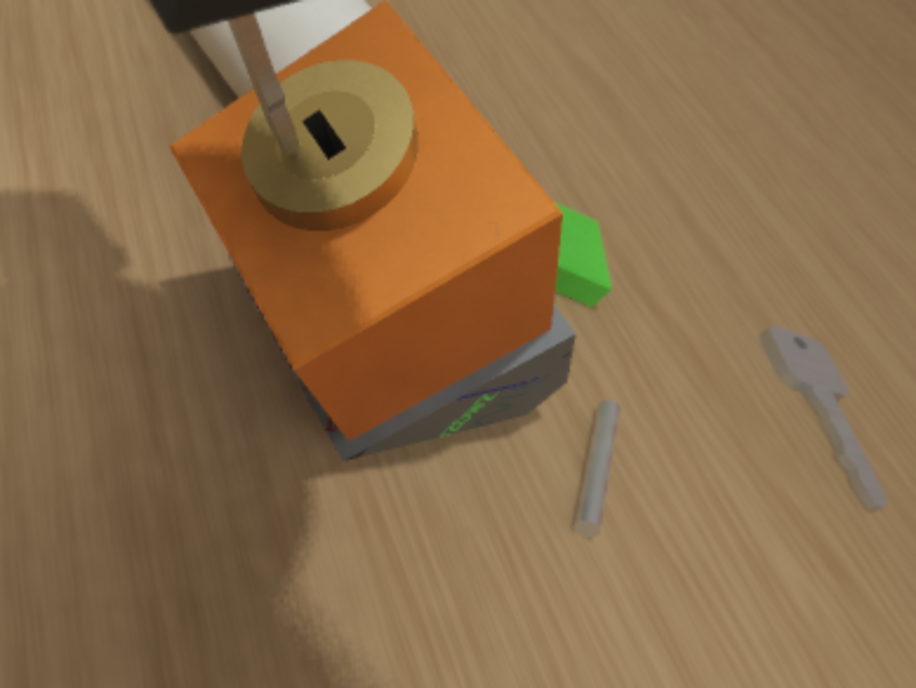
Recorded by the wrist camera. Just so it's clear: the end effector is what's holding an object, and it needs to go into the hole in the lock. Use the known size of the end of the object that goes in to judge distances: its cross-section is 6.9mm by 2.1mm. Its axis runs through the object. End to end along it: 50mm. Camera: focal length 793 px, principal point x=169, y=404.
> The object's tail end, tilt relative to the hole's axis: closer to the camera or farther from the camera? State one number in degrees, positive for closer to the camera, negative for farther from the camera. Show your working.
If it were straight, the object would be seen about 37° from end-on
It's seen about 37° from end-on
Its tail end leans 37 - 37 = 0°
Final answer: 0
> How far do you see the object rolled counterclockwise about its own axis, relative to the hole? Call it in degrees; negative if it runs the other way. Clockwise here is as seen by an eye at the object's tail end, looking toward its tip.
-2
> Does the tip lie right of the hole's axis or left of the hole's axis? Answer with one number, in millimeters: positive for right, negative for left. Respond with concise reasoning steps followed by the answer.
Tip at x=289, y=147, hole at x=323, y=134
Gap along the axis ≈ 1.3 mm
Pushed straight in, it lands at x=291, y=153
Its miss has a component of 36.7 px left
Scale that way ≈ 8.06 px/mm
Offset = 36.7 / 8.06 = 4.6 mm
Final answer: -4.6
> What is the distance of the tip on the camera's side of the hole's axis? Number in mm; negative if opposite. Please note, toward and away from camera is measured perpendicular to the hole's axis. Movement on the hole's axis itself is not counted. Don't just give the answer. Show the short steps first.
Tip at x=289, y=147, hole at x=323, y=134
Gap along the axis ≈ 1.3 mm
Pushed straight in, it lands at x=291, y=153
Its miss has a component of 2.7 px closer to the camera
Scale that way ≈ 6.36 px/mm
Offset = 2.7 / 6.36 = 0.4 mm
Final answer: +0.4
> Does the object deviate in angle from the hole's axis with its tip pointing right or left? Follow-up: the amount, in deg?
2 degrees left
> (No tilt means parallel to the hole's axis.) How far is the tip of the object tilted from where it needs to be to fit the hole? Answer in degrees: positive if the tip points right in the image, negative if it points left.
-2°
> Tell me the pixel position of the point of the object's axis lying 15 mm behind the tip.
x=260, y=68
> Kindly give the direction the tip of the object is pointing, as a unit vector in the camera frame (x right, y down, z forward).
[0.35, 0.30, 0.89]
